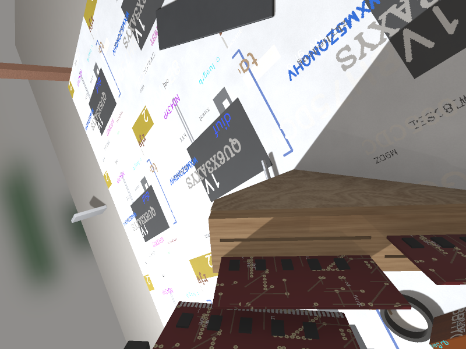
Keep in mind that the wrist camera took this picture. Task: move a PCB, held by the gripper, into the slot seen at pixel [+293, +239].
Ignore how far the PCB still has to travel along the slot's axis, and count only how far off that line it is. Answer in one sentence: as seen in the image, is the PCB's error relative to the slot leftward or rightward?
Its error is leftward.

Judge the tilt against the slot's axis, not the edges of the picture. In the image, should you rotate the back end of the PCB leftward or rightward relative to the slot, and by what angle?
Rightward, 2.7°

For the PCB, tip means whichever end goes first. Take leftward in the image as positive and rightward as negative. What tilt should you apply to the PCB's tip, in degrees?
2.7°

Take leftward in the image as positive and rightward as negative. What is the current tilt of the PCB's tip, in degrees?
-2.7°

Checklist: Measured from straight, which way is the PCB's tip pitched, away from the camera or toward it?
The tip is pitched 7.5° away from the camera.

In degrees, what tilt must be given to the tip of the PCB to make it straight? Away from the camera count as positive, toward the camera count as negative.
-7.5°

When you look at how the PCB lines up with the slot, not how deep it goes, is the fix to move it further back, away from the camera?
No
